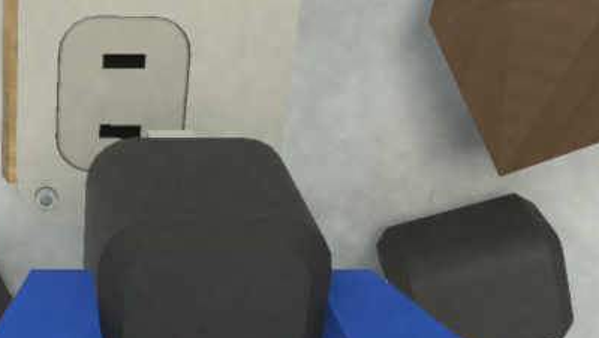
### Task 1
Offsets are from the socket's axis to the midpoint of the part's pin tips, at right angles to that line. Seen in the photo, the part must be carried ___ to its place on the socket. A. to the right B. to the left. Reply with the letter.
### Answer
B

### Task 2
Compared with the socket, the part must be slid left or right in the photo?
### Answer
Left

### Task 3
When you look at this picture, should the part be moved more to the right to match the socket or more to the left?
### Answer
left

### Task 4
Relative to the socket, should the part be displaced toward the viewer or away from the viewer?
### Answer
Away from the viewer
